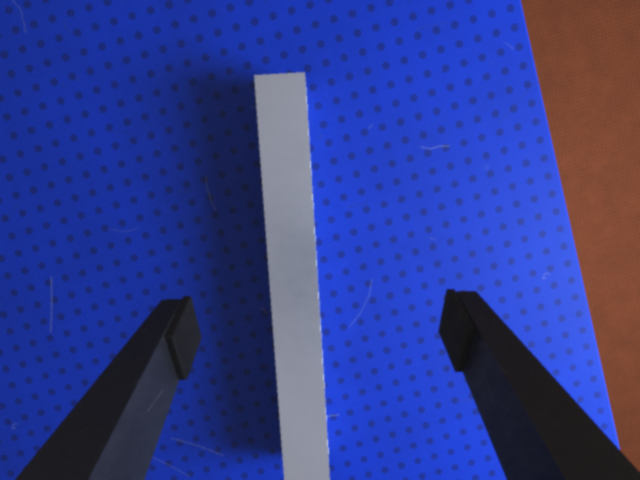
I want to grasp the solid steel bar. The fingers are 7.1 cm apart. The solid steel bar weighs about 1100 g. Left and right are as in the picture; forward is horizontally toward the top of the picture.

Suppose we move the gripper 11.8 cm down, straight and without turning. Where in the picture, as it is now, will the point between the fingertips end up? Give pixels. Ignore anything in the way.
(318, 256)

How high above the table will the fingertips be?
-0.4 cm

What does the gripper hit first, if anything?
The table

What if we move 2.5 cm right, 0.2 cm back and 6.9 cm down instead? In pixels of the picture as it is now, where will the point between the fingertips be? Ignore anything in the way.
(371, 273)

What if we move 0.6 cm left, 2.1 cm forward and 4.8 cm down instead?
(303, 231)

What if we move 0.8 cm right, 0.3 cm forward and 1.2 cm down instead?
(344, 292)

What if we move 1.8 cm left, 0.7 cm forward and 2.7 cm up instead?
(236, 318)

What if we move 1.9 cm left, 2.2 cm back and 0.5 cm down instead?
(258, 377)

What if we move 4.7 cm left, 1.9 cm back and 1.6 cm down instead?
(180, 355)

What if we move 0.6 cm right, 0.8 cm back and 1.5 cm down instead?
(337, 324)

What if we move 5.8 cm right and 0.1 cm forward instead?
(517, 310)
